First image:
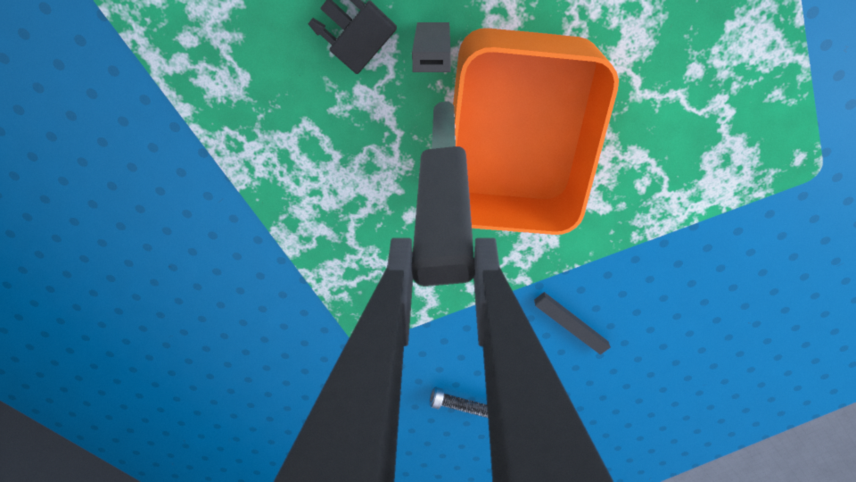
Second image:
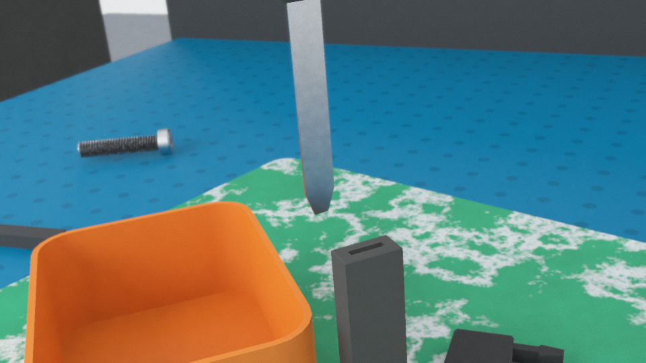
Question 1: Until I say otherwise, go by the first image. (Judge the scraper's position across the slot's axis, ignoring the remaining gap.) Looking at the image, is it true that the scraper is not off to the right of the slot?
No
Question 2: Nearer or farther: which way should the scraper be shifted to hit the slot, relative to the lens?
Nearer
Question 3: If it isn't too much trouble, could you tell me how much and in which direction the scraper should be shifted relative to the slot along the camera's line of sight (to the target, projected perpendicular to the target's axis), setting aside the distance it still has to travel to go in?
18.8 mm toward the camera
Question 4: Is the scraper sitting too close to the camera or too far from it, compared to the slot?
Too far
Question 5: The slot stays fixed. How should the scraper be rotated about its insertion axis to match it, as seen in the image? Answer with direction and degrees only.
clockwise 6.4 degrees
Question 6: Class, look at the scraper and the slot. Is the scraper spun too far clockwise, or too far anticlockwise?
anticlockwise
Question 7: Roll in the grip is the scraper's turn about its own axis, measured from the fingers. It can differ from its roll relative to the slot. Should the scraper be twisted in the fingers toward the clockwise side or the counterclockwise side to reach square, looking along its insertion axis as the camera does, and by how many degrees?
the clockwise side, 6.4 degrees
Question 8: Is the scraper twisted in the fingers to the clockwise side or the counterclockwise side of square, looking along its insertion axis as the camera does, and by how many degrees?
the counterclockwise side, 6.4 degrees
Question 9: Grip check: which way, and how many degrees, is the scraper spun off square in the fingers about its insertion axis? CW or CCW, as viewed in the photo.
CCW 6.4°
